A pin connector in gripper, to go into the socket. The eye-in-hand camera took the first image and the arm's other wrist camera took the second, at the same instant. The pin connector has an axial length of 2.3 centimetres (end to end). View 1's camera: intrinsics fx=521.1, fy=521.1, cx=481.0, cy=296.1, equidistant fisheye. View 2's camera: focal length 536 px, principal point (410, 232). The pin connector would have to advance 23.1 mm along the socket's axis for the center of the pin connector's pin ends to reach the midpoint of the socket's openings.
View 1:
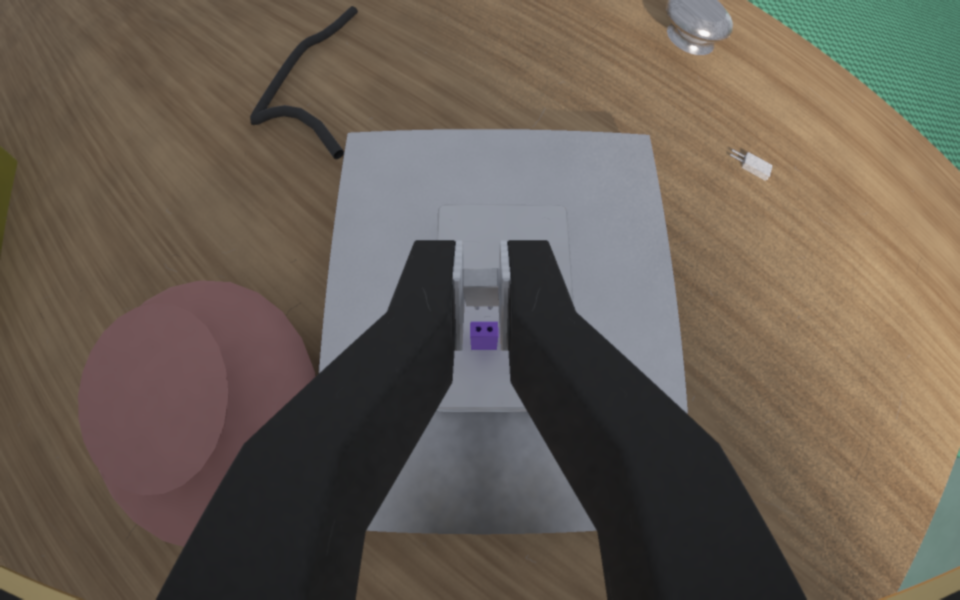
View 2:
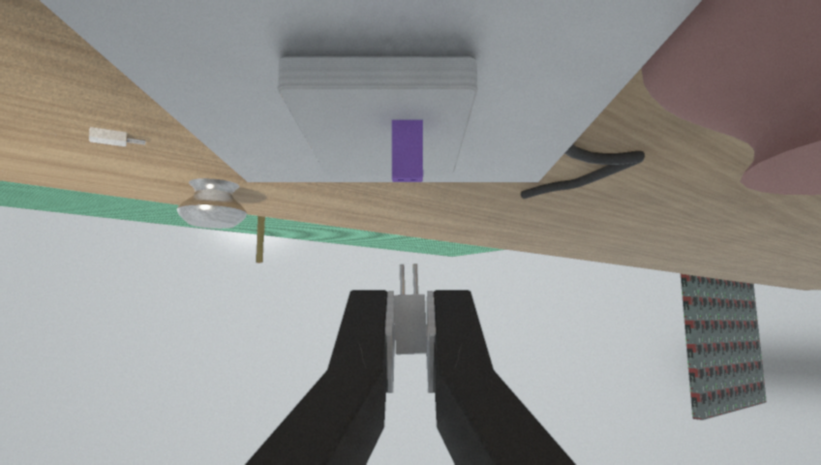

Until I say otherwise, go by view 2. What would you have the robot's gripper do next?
Tilt the pin connector's back end 2° left, pivoting on its tip. Move the pin connector 0.7 mm farther from the camera. Then slide it straight in.
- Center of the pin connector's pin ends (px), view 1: (483, 307)
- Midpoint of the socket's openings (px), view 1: (484, 329)
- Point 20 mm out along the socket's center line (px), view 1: (484, 308)
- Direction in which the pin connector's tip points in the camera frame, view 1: [0.04, 0.30, 0.95]
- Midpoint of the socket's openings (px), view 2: (407, 180)
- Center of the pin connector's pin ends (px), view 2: (408, 264)
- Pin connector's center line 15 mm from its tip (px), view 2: (410, 321)
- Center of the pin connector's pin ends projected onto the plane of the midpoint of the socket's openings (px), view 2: (408, 179)
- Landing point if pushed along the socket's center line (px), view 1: (483, 331)
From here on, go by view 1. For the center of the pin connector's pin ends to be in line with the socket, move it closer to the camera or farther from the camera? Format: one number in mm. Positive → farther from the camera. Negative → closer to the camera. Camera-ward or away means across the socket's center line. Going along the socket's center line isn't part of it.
0.7
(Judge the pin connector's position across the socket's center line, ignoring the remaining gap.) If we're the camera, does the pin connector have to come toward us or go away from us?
away from us
